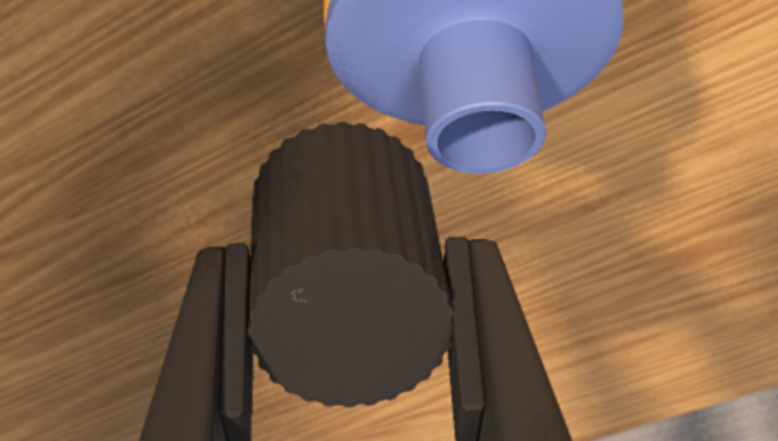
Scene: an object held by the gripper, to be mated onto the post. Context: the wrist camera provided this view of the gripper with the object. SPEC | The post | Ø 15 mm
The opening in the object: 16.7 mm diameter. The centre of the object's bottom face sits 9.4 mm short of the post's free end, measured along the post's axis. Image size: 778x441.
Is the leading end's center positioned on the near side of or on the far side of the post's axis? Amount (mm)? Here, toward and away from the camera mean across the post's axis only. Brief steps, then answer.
Leading end at (340, 197), post at (486, 140)
Gap along the axis ≈ 9.4 mm
Pushed straight on, it lands at (338, 134)
Its miss has a component of 17.2 px to the near side
Scale that way ≈ 4.77 px/mm
Offset = 17.2 / 4.77 = 3.6 mm
Answer: near side, 3.6 mm
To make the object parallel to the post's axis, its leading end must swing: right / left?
right
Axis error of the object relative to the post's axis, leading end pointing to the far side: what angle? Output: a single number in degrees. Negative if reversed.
22
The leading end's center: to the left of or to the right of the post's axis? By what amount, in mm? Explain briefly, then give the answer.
Leading end at (340, 197), post at (486, 140)
Gap along the axis ≈ 9.4 mm
Pushed straight on, it lands at (338, 134)
Its miss has a component of 146.2 px left
Scale that way ≈ 8.04 px/mm
Offset = 146.2 / 8.04 = 18.2 mm
Answer: left, 18.2 mm
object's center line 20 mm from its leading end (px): (349, 306)
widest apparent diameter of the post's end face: 120 px
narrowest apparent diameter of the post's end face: 70 px
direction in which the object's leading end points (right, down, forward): [-0.03, -0.49, 0.87]
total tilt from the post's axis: 22°
